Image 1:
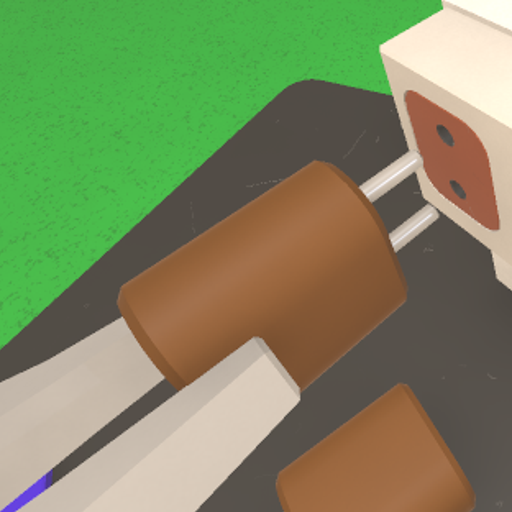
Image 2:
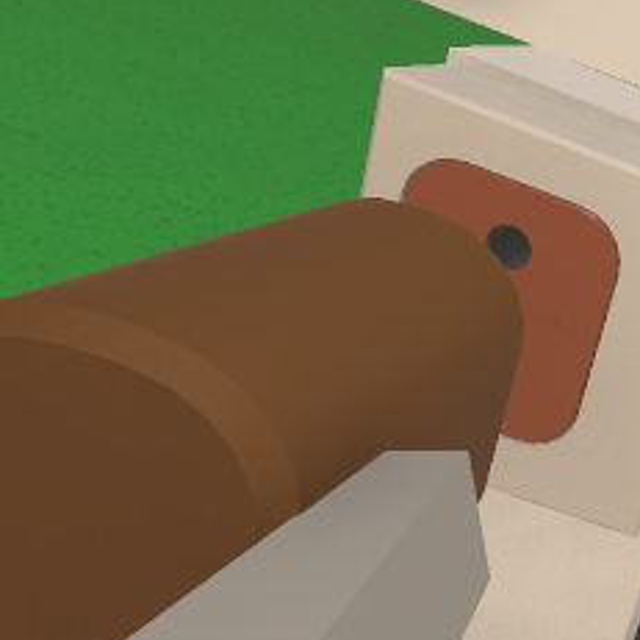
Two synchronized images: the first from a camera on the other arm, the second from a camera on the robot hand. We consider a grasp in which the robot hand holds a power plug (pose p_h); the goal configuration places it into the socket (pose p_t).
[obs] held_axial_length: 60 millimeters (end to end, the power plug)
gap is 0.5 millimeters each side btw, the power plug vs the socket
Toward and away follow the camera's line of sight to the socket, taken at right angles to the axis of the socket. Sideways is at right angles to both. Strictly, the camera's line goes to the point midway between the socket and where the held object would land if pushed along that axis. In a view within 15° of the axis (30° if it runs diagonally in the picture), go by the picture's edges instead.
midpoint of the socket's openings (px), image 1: (451, 163)
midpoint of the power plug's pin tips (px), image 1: (426, 184)
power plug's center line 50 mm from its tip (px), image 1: (230, 333)
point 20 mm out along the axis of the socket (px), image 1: (386, 213)
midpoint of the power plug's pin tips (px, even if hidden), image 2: (466, 331)
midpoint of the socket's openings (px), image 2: (493, 310)
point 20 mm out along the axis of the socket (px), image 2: (422, 357)
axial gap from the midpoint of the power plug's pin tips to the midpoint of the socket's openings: 8.1 mm
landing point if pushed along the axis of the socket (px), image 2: (492, 313)
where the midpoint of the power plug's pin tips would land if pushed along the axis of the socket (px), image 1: (452, 165)
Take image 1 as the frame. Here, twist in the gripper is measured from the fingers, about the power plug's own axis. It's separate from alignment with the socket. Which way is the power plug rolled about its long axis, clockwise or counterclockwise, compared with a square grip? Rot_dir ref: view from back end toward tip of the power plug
clockwise
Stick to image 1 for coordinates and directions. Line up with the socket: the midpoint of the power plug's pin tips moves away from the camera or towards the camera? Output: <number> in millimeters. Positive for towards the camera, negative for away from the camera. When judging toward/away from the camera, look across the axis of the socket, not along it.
0.3
